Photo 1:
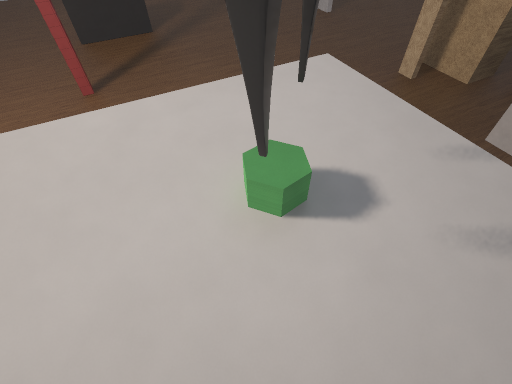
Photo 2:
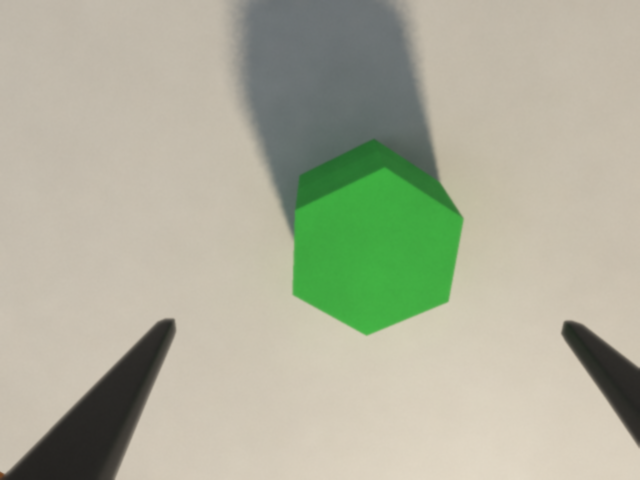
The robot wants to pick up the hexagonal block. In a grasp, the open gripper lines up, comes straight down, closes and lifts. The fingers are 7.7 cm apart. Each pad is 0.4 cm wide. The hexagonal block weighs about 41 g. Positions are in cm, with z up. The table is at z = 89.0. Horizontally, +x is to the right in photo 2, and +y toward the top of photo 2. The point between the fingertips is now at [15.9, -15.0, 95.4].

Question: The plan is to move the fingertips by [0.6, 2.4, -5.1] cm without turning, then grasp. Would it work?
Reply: No

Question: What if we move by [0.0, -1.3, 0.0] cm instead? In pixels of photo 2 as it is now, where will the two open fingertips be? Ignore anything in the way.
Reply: [182, 376] and [550, 378]

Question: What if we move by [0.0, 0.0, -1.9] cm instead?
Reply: [195, 279] and [528, 281]

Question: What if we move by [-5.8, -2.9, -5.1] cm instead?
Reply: [41, 308] and [288, 309]

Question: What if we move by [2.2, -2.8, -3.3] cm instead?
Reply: [297, 342] and [572, 343]
